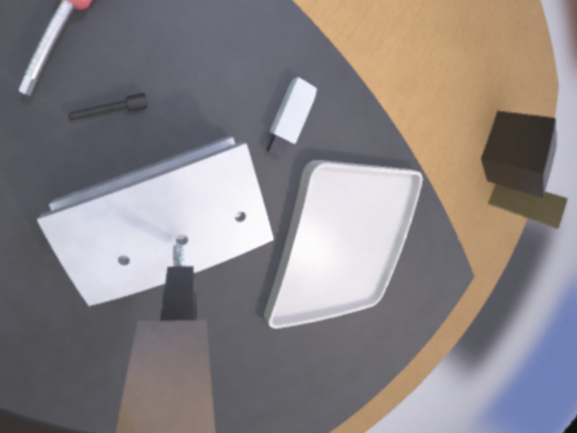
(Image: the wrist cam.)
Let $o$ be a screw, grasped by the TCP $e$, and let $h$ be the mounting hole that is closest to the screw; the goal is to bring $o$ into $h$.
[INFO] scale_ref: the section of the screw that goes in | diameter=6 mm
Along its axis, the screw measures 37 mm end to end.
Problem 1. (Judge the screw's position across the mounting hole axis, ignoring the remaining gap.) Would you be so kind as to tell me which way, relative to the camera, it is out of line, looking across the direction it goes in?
Away from the camera
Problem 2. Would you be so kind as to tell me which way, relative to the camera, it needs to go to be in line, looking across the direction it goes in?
Toward the camera
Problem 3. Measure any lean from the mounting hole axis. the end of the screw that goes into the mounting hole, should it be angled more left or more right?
left
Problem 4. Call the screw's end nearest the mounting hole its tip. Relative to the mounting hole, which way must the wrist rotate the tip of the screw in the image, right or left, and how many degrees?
Left, 7 degrees
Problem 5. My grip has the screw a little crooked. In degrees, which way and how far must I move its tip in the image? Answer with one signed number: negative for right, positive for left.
7°
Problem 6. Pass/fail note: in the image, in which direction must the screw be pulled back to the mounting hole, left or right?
Right
